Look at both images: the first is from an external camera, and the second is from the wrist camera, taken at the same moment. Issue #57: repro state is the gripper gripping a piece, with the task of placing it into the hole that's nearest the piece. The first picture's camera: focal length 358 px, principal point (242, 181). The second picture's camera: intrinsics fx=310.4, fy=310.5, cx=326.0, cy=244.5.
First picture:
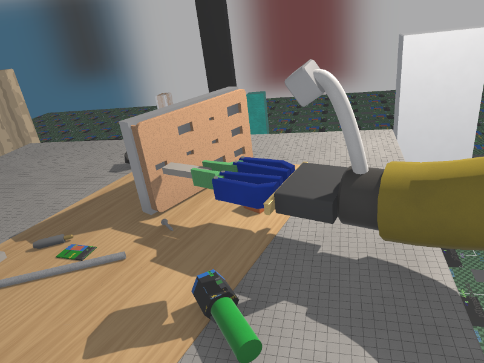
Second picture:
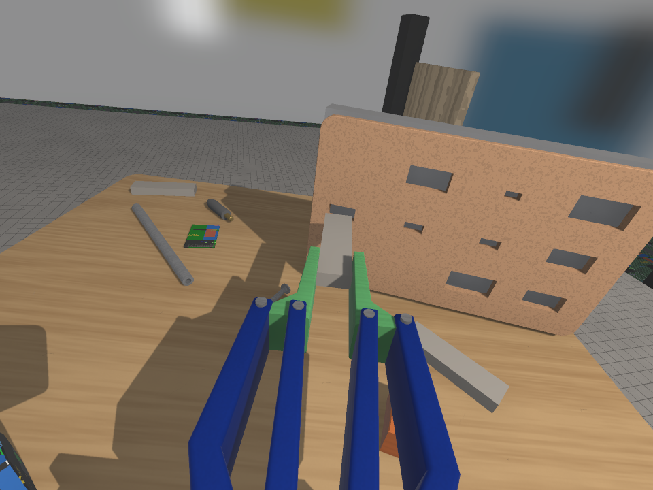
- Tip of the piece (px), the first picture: (167, 168)
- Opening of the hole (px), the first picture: (161, 166)
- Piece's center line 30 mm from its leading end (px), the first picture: (184, 170)
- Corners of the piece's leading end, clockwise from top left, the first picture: (161, 167), (171, 162), (172, 168), (163, 173)
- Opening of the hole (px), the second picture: (341, 212)
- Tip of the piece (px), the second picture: (338, 220)
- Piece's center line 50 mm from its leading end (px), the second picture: (335, 262)
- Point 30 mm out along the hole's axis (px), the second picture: (333, 232)
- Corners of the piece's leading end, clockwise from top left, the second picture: (325, 213), (351, 216), (350, 227), (324, 224)
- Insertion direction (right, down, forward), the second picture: [0.22, -0.50, 0.84]
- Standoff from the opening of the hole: 11.8 mm
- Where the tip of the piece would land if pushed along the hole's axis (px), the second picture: (341, 213)
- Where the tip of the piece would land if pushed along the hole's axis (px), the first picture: (161, 166)

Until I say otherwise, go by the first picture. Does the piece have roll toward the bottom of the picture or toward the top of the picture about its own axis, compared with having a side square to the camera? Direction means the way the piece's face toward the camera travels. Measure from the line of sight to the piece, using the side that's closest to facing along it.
Down

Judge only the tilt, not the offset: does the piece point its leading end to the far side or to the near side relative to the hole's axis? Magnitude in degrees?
Near side, 8°
